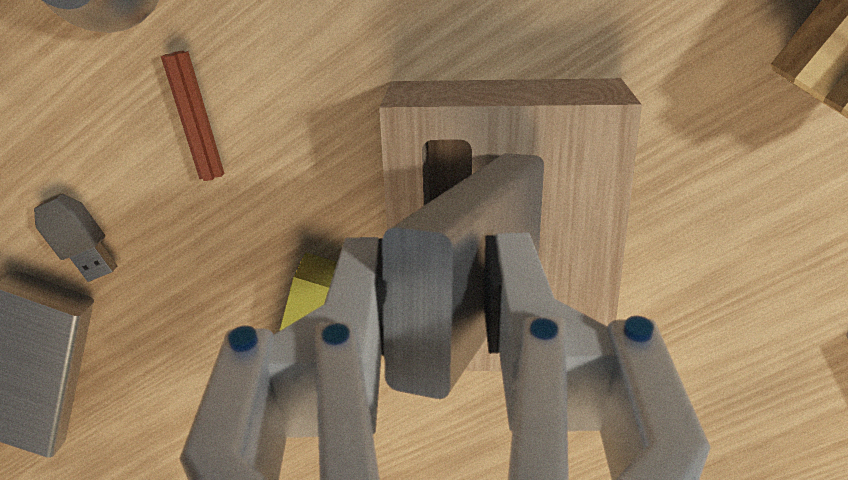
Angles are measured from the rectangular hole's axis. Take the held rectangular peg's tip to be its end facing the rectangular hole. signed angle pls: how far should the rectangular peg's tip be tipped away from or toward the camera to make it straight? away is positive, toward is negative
-11°
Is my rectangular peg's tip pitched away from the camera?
Yes.
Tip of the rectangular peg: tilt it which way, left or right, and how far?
16° to the left
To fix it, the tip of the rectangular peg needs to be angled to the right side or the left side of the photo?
It needs to be angled to the left side.
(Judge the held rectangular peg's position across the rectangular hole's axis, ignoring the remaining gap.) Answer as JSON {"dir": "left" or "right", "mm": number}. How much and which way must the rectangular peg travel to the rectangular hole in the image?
{"dir": "left", "mm": 21}
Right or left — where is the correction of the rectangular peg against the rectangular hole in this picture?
Left
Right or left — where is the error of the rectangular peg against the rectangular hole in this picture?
Right
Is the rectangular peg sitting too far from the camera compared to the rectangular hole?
Yes
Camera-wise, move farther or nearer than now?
Nearer
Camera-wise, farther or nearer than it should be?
Farther
